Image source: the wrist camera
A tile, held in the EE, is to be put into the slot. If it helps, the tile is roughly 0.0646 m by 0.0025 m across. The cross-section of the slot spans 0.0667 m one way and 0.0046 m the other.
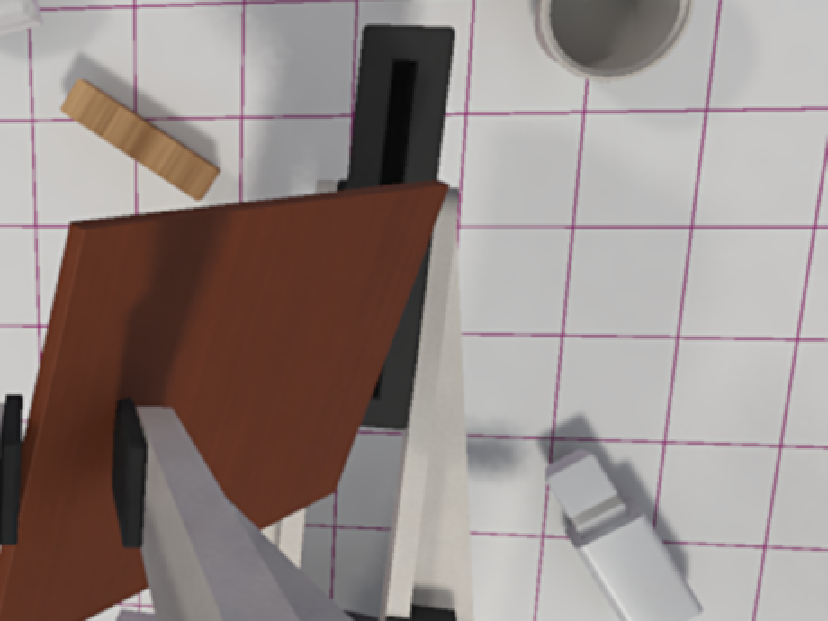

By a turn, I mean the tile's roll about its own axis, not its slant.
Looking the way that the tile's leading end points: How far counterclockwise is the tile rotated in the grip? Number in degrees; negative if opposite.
-13
